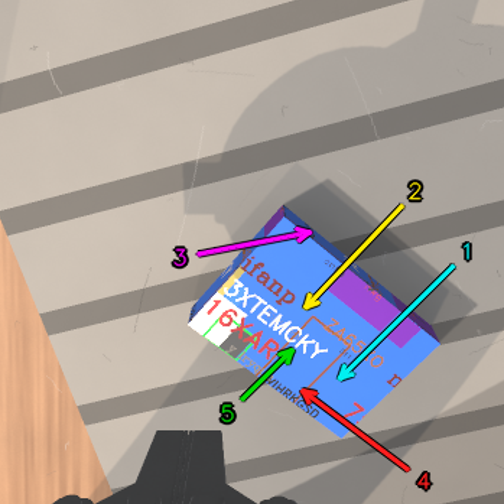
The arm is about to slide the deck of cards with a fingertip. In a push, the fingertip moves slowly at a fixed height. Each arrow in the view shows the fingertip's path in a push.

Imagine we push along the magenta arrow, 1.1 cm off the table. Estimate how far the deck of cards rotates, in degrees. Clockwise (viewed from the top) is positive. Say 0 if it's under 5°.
30
